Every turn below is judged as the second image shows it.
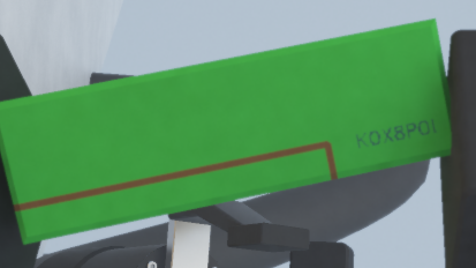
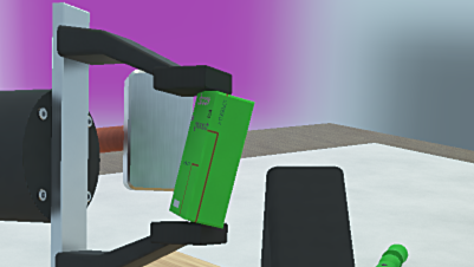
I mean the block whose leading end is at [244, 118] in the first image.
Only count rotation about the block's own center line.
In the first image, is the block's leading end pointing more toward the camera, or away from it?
Away
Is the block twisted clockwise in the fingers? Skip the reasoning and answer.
Yes
